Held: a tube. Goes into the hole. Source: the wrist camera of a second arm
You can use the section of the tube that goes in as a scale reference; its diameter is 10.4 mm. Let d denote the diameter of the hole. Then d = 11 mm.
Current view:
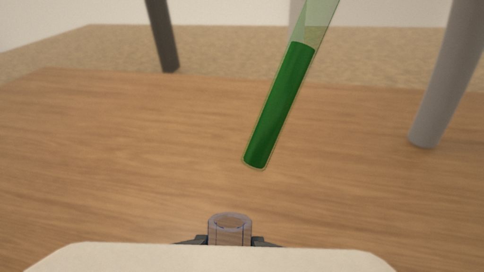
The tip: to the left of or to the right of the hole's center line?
right
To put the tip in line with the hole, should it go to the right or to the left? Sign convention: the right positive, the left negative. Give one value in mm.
-8.1
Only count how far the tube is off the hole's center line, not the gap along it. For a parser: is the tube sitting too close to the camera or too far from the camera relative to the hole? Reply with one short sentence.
It is too close to the camera.
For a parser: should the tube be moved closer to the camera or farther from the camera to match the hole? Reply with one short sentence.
It should be moved farther from the camera.
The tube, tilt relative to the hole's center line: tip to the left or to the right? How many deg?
20° left
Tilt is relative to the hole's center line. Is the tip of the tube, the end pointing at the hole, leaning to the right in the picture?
No
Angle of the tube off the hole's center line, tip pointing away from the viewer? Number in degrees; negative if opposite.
7
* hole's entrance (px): (230, 220)
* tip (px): (252, 165)
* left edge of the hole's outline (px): (216, 219)
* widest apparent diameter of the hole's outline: 27 px
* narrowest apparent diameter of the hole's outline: 12 px
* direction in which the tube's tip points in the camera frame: [-0.37, 0.91, 0.20]
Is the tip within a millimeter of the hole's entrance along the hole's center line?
no
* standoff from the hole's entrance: 23.2 mm
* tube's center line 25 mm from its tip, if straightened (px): (254, 99)
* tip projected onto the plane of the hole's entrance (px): (250, 223)
